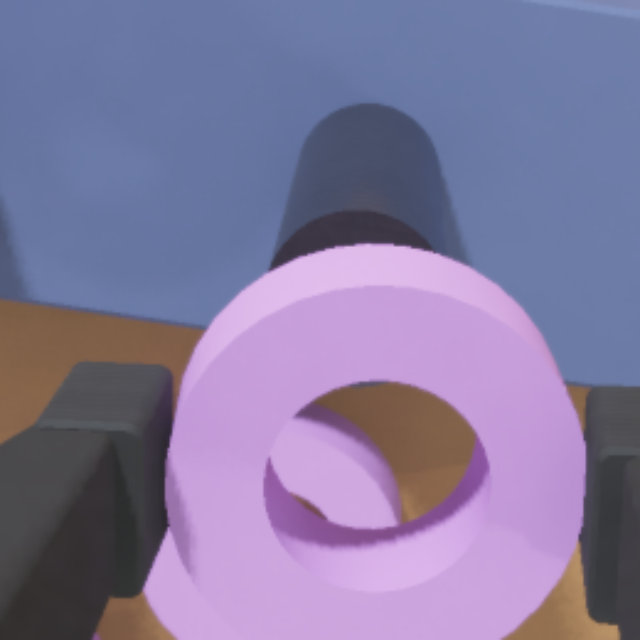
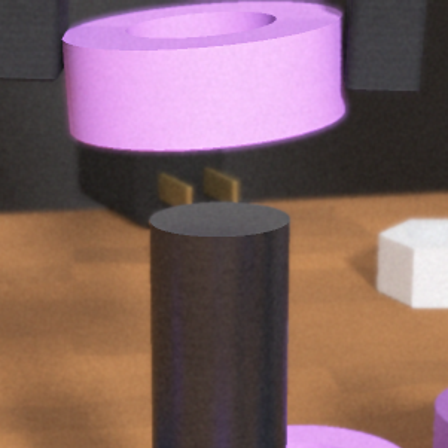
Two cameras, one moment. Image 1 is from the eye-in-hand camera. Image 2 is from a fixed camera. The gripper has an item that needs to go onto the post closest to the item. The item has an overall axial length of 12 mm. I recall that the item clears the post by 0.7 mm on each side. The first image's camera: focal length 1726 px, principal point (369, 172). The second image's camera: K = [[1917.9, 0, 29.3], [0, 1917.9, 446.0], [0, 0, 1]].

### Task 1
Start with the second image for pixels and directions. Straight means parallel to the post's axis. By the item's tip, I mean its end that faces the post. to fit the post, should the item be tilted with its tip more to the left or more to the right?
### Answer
left
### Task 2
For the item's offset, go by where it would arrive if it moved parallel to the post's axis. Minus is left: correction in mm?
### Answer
1.6 mm
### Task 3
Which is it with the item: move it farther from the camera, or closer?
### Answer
Move it closer to the camera, 9.1 mm.
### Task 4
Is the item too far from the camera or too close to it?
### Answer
Too far from the camera, by 9.1 mm.
